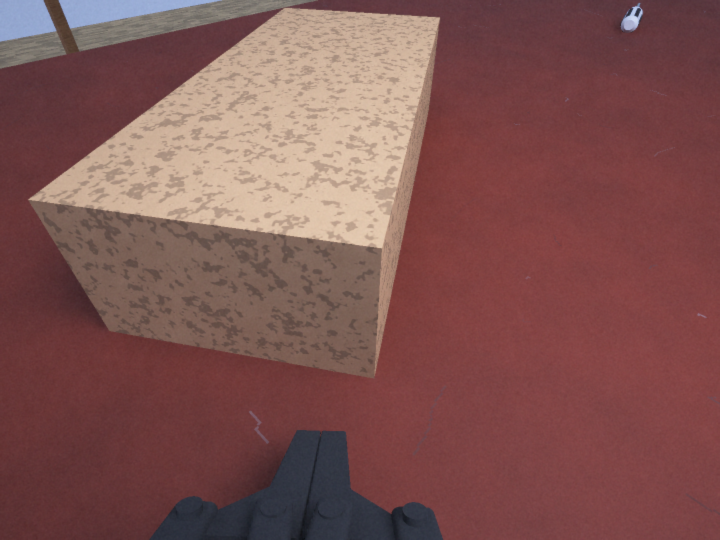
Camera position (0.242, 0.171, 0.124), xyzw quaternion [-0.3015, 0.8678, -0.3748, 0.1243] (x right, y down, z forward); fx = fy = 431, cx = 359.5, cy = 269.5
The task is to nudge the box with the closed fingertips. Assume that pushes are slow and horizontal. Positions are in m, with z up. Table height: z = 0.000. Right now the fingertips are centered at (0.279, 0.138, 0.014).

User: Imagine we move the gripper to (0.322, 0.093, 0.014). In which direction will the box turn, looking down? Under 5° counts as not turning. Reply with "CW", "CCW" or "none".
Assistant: none

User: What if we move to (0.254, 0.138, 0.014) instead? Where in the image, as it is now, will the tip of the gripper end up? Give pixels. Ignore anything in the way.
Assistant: (403, 518)

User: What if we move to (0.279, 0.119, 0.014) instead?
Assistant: (366, 397)

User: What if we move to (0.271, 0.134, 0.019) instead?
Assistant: (355, 450)
